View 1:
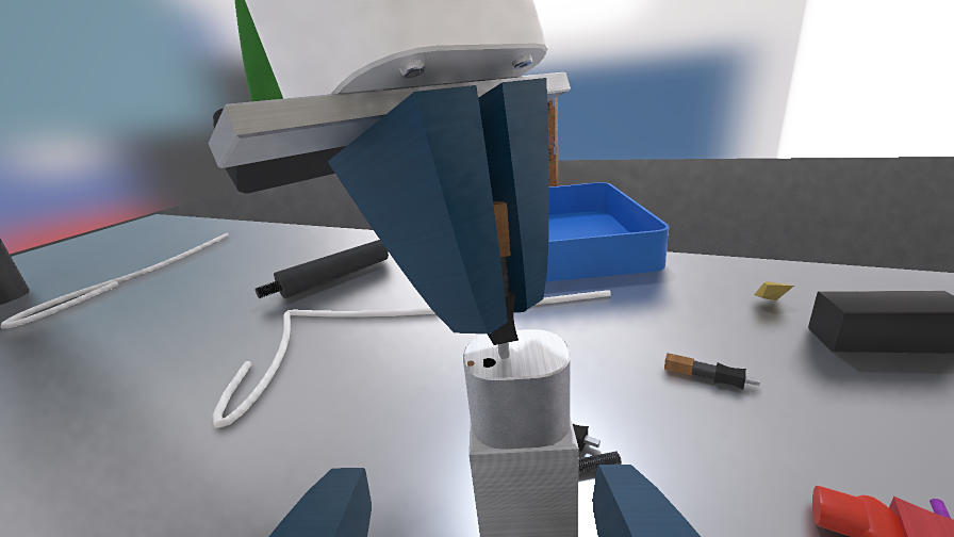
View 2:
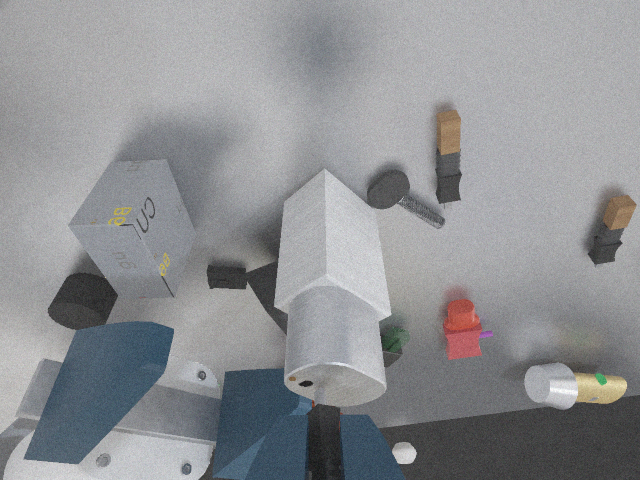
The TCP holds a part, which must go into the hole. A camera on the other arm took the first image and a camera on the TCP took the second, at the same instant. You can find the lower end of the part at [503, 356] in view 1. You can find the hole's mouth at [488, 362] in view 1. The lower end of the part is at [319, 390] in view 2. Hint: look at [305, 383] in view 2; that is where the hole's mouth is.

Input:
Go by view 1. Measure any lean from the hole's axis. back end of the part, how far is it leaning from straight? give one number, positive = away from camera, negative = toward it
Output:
+6°
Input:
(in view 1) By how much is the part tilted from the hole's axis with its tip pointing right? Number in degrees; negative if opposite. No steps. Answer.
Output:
0
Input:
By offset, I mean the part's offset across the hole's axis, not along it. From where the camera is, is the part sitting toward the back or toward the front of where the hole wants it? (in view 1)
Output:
back
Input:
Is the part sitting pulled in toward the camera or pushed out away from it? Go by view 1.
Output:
Pushed out away from the camera, 1.1 mm.
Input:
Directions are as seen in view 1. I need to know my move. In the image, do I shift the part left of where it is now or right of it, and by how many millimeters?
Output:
Left of it, 4.5 mm
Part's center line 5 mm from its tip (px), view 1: [502, 340]
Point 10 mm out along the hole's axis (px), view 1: [485, 333]
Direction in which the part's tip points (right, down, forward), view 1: [0.09, 0.95, 0.31]
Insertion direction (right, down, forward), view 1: [0.09, 0.91, 0.41]
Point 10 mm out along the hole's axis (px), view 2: [304, 419]
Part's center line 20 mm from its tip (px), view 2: [325, 466]
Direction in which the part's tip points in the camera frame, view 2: [-0.07, -0.66, 0.75]
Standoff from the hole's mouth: 1.1 mm
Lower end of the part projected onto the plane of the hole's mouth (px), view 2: [319, 386]
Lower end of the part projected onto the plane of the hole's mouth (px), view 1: [503, 359]
